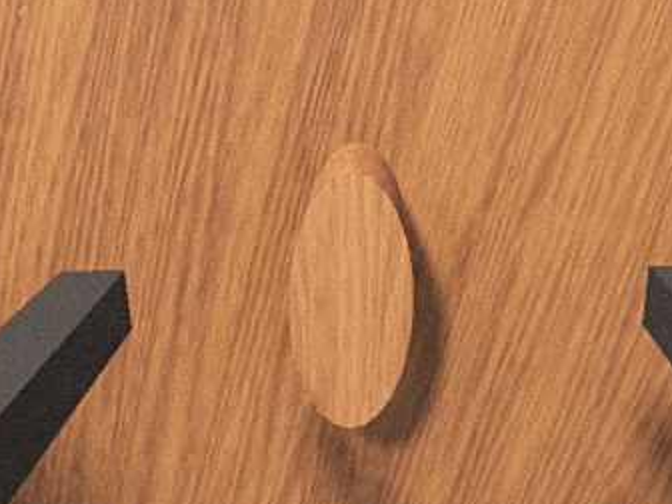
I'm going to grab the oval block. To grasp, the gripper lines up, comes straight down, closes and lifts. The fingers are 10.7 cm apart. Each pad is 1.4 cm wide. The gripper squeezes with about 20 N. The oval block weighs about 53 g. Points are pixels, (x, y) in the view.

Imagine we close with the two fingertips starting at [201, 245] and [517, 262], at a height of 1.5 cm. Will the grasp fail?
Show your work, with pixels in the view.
Way in: clear.
The fingers overlap it by 1.7 cm from their tips.
Width at the pads: 3.8 cm
Once gripped, the pads press on it head-on.
Weight: about 53 g
Center of mass: [353, 282], 1.0 cm horizontally from the middle of where it's gripped
The pads can hold that.
Answer: No
